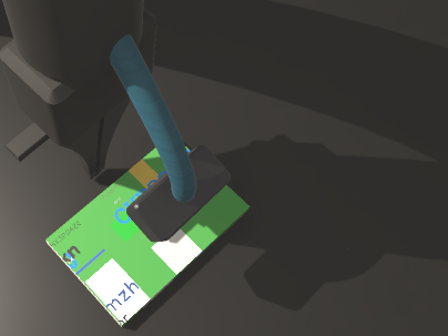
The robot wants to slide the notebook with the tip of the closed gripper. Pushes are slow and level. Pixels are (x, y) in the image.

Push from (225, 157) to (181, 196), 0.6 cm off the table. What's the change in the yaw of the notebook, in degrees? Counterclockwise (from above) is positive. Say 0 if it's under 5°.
0
